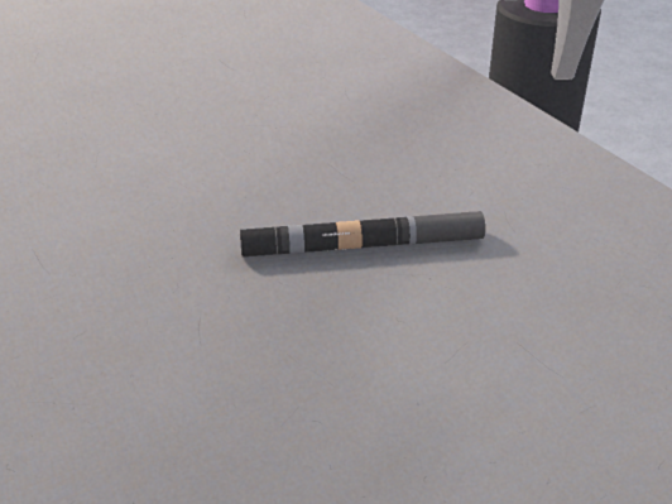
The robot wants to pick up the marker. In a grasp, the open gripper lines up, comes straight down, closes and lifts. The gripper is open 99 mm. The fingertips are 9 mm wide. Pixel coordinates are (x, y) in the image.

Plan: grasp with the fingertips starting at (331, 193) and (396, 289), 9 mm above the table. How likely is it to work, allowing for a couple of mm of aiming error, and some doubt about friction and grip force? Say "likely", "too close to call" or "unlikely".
too close to call
